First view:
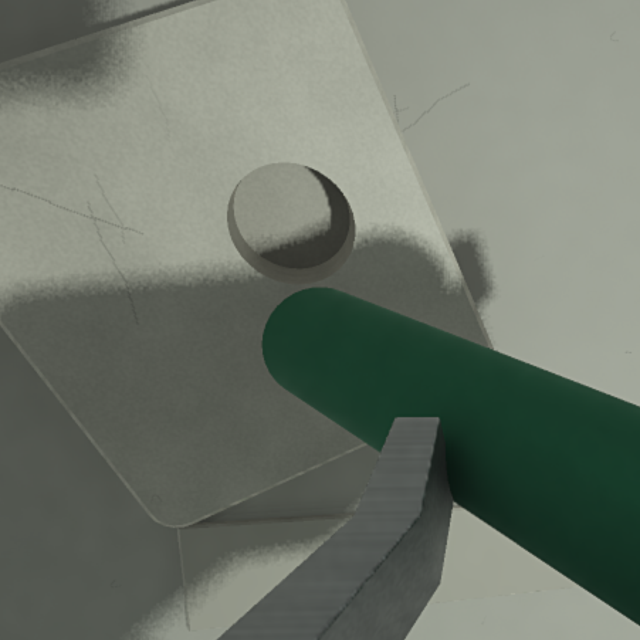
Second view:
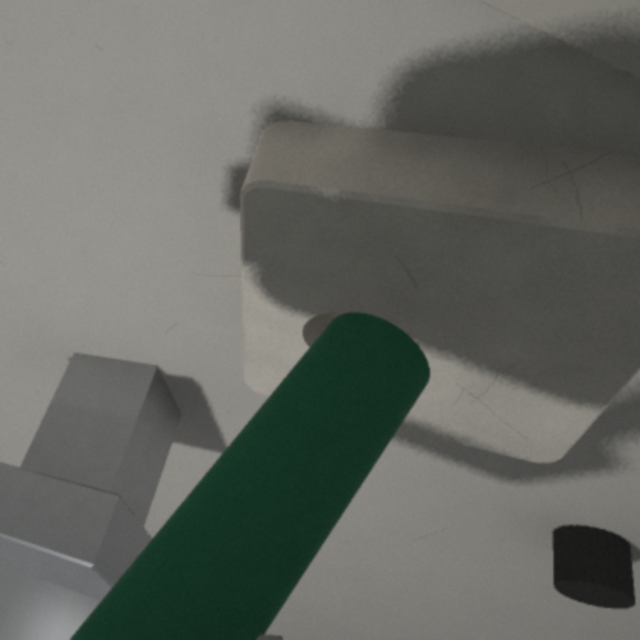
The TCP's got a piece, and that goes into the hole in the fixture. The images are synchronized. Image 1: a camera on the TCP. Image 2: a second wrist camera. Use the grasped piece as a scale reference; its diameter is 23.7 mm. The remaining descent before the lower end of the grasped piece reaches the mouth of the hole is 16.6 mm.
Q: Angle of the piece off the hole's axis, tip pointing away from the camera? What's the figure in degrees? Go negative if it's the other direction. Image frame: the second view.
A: 8
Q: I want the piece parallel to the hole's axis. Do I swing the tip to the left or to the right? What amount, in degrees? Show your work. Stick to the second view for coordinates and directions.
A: Tip at [375, 354]
50 mm back along its center line: [250, 525]
If it were straight, that would be at [339, 584]
The difference has a component of 98.0 px to the left
At about 5.85 px/mm, that's 98.0 / 5.85 = 16.8 mm
Its back end leans asin(16.8 / 50) = 20° that way, so its tip points to the right
=> 20° left
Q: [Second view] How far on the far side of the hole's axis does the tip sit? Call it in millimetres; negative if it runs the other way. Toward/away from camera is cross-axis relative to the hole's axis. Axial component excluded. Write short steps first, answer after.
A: Tip at [375, 354], hole at [351, 341]
Gap along the axis ≈ 16.6 mm
Pushed straight in, it lands at [384, 296]
Its miss has a component of 49.4 px nearer to the camera
Scale that way ≈ 2.31 px/mm
Offset = 49.4 / 2.31 = 21.4 mm
=> -21.4
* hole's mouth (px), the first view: [293, 225]
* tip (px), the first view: [321, 344]
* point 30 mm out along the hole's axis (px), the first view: [293, 246]
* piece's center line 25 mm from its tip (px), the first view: [376, 372]
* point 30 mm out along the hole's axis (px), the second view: [332, 443]
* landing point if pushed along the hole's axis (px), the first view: [319, 325]
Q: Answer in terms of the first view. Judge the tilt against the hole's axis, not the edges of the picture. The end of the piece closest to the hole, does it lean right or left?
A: It leans left.
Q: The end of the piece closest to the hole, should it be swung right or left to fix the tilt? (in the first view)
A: It should be swung right.
